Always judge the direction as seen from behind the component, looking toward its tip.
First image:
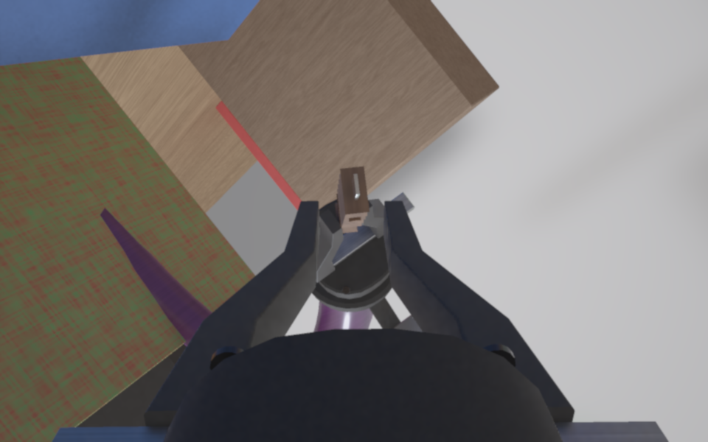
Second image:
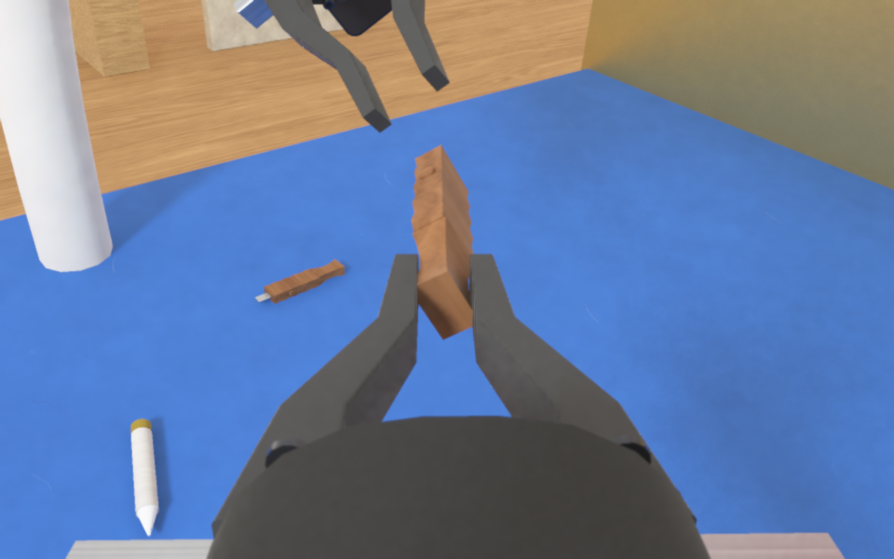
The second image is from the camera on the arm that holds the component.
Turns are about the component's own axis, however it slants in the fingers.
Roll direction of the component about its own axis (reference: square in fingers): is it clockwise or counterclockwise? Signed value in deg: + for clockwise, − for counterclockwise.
-29
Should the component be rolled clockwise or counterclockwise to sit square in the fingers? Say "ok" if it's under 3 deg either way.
Clockwise
